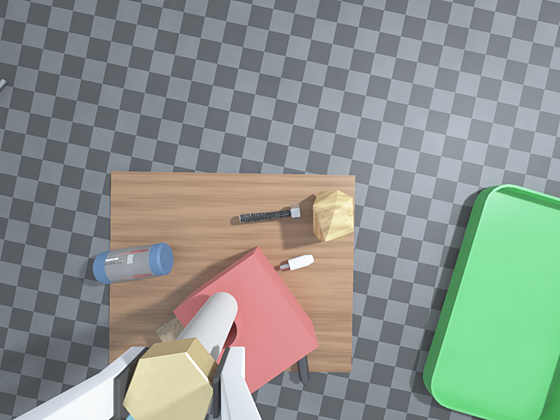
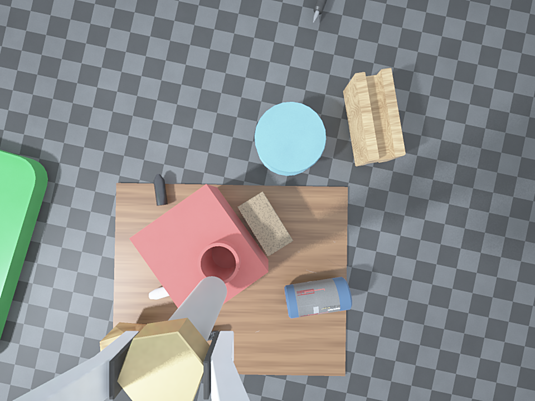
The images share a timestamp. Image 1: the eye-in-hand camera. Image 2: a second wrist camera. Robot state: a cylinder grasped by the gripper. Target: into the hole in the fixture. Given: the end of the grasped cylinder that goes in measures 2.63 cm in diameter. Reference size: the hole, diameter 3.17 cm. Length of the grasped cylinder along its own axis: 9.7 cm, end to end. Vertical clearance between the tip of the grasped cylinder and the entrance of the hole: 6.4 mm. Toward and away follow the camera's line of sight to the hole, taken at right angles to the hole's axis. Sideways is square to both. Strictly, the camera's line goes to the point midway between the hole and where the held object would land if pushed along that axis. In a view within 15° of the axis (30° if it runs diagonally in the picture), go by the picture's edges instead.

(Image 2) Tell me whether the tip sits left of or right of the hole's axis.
left
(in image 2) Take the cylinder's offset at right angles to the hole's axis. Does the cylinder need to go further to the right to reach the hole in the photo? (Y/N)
Y
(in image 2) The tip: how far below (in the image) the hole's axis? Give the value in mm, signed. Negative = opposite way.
+22
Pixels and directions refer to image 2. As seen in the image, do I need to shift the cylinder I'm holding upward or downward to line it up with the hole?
upward
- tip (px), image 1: (221, 307)
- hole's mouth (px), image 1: (218, 331)
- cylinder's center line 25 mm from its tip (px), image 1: (213, 321)
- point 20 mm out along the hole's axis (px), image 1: (212, 344)
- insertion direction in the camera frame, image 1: [0.00, -0.01, 1.00]
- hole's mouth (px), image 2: (218, 263)
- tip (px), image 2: (211, 291)
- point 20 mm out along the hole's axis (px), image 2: (213, 270)
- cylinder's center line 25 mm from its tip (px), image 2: (203, 304)
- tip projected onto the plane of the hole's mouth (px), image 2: (213, 288)
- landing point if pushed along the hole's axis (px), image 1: (223, 304)
